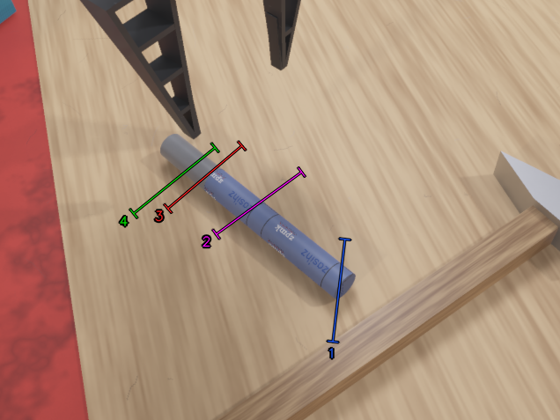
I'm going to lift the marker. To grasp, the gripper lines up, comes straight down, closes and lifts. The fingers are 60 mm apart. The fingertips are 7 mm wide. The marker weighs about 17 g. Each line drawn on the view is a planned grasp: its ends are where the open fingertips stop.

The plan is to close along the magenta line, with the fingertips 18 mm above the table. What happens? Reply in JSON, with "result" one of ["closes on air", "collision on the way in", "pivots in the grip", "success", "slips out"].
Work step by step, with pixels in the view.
Open fingertips: (216, 234) and (301, 172)
Way in: clear.
Between the pads: nothing. They close 2 mm short of it.
Answer: {"result": "closes on air"}
